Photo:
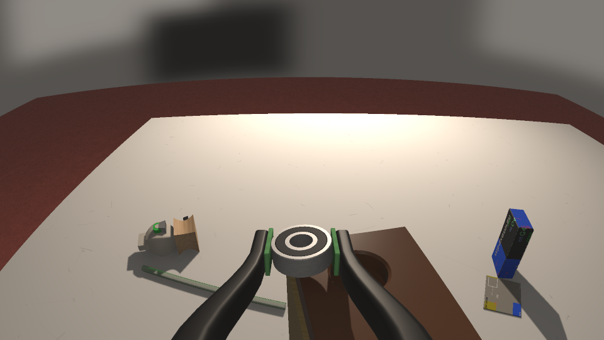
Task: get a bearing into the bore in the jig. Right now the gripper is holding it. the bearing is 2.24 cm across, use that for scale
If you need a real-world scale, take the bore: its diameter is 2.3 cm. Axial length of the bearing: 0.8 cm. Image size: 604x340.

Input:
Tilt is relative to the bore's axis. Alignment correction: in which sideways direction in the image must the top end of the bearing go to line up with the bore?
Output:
Right
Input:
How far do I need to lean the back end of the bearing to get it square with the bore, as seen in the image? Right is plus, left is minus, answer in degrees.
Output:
5°
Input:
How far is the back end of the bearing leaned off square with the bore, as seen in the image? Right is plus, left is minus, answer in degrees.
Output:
-5°
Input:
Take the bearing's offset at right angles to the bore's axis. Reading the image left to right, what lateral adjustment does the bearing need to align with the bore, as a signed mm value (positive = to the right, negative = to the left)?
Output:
+22 mm
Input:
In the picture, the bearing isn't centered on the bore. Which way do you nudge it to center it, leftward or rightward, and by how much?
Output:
Rightward, 22 mm
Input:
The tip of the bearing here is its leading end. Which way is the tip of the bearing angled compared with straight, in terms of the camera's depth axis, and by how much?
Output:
Toward the camera, 4°
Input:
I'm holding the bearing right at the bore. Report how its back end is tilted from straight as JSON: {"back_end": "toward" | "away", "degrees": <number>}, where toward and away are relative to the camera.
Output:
{"back_end": "away", "degrees": 4}
